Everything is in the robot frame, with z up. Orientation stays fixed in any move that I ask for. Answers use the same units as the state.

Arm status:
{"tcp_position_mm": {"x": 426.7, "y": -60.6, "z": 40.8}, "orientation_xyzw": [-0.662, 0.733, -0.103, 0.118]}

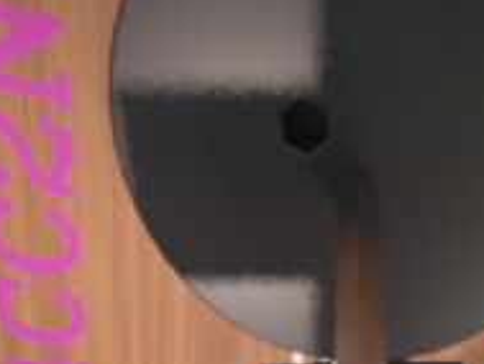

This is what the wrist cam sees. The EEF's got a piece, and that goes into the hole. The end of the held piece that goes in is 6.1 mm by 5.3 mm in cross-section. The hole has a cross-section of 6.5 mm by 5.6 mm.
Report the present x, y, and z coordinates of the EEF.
{"x": 426.7, "y": -60.6, "z": 40.8}
